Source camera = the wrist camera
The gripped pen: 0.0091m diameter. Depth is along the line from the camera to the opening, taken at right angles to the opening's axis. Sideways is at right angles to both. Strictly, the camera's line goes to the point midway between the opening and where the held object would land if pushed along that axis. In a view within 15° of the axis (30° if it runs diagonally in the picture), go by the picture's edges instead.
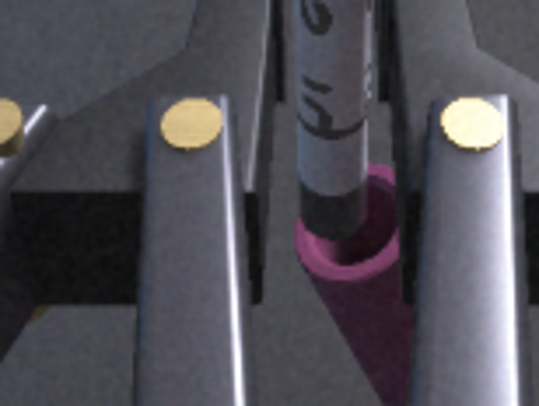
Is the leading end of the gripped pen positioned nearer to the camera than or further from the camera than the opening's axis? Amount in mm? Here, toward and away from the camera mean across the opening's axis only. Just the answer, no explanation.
4.2 mm nearer
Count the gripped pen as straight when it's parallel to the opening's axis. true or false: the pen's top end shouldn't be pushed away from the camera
false
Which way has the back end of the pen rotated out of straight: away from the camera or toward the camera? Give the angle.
Toward the camera, 9°
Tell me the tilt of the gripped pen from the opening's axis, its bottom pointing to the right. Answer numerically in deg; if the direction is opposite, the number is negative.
-18
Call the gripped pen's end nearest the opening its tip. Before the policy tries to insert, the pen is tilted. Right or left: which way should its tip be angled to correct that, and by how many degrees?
Right, 18 degrees
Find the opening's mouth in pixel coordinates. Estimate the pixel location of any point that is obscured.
(353, 219)
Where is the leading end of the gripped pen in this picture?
(332, 215)
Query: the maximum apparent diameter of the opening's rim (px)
92
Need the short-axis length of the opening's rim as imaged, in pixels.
72
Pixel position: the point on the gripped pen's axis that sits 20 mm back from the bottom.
(332, 109)
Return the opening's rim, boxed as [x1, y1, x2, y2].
[312, 179, 395, 261]
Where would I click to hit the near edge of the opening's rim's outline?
(372, 252)
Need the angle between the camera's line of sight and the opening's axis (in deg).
41
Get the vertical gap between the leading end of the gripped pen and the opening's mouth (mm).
7.6
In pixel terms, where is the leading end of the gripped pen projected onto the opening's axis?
(335, 184)
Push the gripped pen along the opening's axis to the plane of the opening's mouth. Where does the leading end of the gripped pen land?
(351, 250)
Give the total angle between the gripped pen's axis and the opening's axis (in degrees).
20
